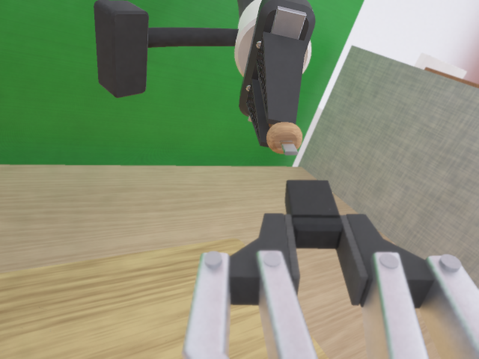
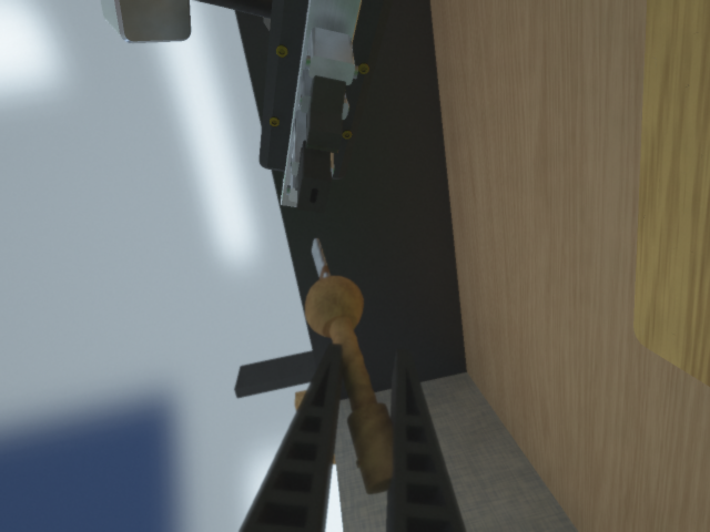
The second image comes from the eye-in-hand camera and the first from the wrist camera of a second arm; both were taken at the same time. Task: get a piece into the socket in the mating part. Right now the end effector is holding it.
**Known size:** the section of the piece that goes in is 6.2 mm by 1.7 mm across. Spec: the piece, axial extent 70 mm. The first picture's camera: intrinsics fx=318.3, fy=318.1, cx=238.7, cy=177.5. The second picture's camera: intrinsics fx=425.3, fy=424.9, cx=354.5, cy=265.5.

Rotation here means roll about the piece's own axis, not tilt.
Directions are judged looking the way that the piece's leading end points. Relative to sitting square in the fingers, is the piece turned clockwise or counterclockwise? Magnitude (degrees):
clockwise, 13 degrees
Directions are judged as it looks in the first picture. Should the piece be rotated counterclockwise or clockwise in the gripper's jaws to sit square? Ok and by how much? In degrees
clockwise, 13 degrees
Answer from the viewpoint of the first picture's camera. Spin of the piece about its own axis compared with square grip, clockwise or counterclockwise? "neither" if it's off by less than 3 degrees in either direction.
counterclockwise
